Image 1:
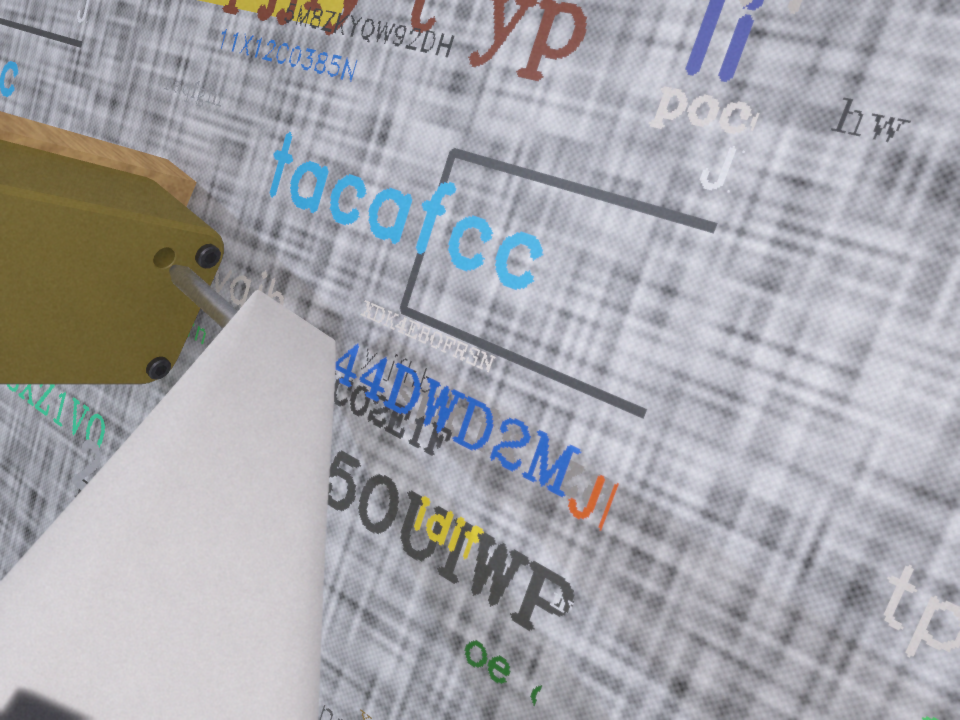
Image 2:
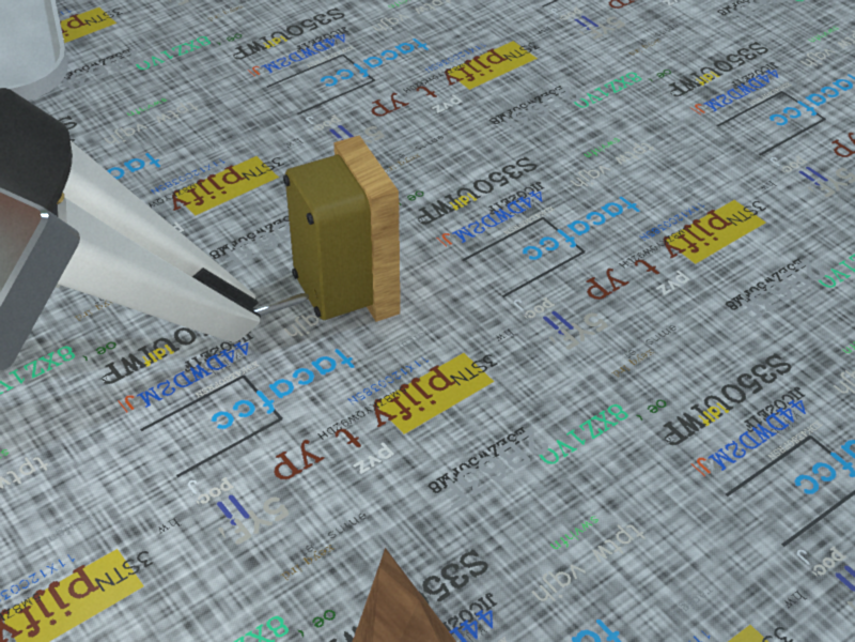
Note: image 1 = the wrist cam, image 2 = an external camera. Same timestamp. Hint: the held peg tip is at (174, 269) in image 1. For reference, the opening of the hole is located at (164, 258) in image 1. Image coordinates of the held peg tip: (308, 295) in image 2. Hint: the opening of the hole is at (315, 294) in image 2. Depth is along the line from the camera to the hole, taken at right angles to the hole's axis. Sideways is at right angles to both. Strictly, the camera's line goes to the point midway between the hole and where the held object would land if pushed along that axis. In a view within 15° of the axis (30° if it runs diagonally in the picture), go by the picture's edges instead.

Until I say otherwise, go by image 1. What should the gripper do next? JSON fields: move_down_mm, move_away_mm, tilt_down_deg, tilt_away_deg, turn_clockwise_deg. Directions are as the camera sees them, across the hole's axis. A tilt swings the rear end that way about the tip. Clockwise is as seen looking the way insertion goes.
{"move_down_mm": -0.4, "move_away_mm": -0.4, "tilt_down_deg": 0, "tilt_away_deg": 0, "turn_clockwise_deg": 0}
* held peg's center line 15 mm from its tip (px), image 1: (217, 308)
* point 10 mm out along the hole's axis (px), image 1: (192, 283)
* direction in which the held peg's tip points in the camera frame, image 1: [-0.72, -0.54, 0.44]
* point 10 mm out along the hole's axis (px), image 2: (295, 300)
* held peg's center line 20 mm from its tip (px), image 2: (266, 309)
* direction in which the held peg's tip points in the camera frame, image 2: [0.90, -0.30, 0.30]
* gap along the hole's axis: 3.6 mm
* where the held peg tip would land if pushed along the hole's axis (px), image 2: (315, 293)
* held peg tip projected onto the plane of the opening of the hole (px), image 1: (164, 260)
